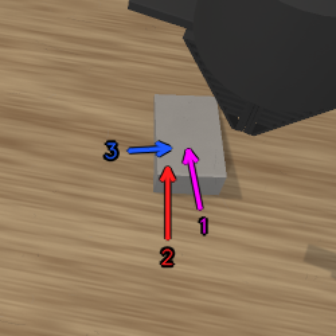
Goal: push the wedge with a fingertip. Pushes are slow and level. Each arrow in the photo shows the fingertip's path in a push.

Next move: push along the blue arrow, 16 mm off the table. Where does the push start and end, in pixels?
From [129, 150] to [168, 148]

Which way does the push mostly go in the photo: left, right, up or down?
right

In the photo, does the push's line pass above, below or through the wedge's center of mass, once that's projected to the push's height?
Through it

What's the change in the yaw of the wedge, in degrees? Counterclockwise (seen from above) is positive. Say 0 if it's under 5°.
0
